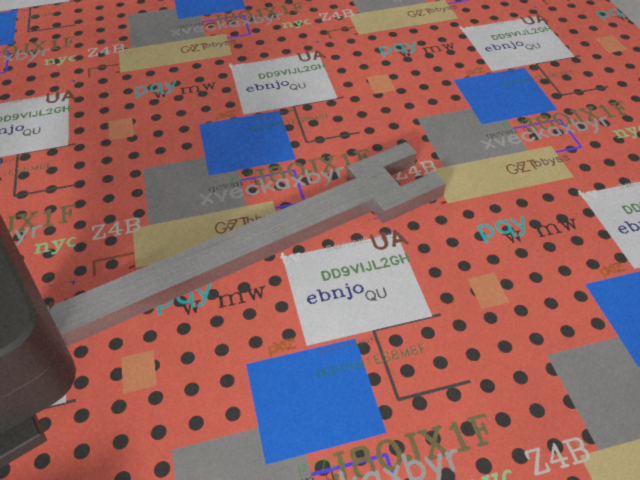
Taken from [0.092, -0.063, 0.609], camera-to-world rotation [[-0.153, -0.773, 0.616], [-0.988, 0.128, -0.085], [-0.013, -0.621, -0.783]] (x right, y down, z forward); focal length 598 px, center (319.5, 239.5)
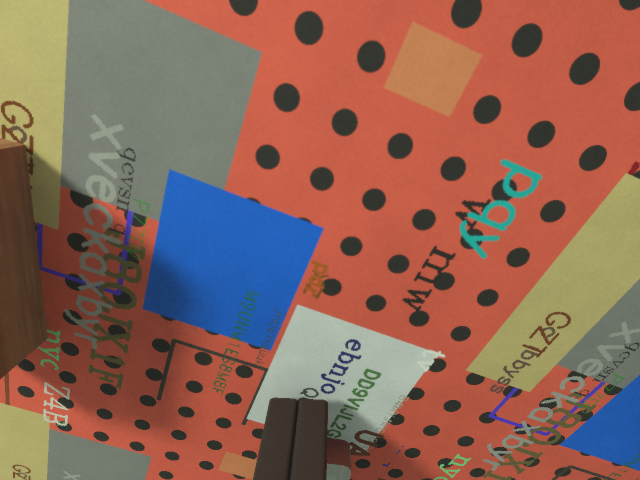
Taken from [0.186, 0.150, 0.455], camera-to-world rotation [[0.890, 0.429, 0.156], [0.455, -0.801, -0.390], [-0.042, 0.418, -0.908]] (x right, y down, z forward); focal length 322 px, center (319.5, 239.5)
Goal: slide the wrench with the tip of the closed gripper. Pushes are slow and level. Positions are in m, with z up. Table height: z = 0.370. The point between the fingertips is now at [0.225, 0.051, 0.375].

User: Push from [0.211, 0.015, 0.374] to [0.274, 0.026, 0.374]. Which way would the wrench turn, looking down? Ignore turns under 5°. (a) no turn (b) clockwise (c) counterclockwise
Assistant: b
